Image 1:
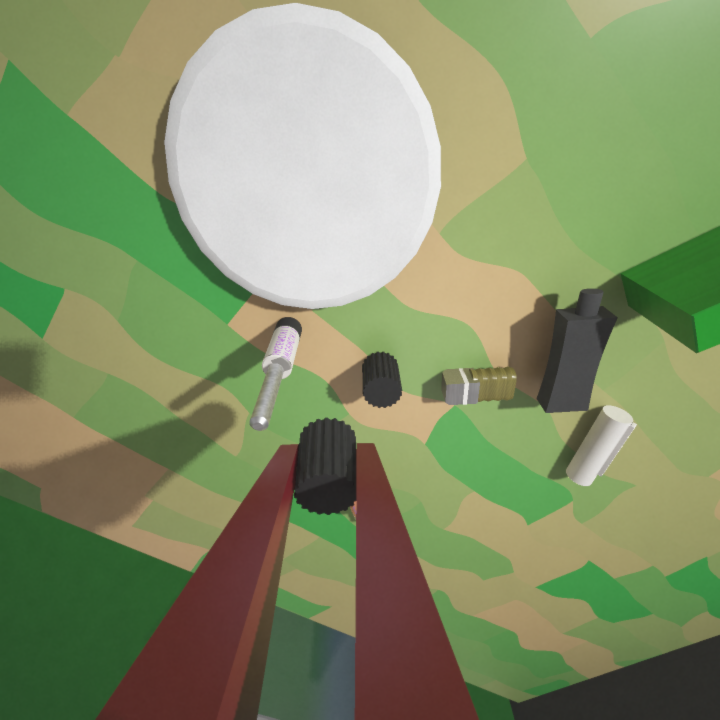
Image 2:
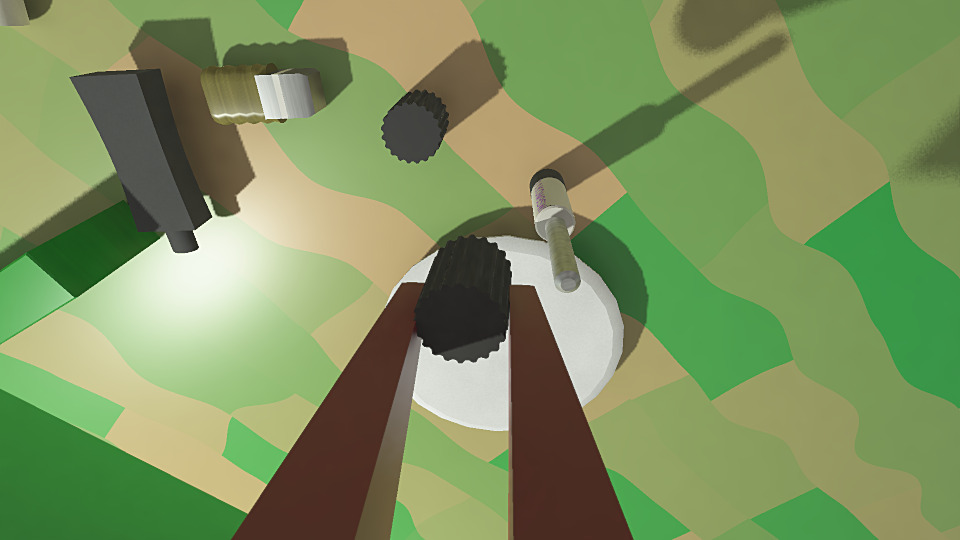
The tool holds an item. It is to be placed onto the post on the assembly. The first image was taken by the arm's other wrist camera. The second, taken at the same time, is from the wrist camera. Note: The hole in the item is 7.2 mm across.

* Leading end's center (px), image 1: (327, 438)
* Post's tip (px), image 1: (258, 426)
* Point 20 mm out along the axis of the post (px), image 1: (244, 470)
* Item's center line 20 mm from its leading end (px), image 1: (327, 484)
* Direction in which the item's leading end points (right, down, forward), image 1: [-0.06, -0.56, 0.83]
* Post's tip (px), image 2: (568, 284)
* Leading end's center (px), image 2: (472, 271)
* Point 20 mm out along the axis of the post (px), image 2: (578, 331)
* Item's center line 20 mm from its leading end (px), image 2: (462, 314)
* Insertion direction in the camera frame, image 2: [0.03, -0.49, 0.87]
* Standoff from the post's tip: 2 mm
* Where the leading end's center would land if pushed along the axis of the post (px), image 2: (472, 267)
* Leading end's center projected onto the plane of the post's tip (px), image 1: (328, 434)
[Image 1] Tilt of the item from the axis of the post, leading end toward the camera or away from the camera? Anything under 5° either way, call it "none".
none
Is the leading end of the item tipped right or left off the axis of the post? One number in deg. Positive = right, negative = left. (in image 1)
-3.0
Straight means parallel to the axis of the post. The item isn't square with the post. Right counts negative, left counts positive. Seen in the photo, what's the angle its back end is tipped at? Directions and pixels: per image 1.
-3.0°
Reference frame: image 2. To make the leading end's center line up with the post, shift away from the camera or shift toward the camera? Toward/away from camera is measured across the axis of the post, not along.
Away
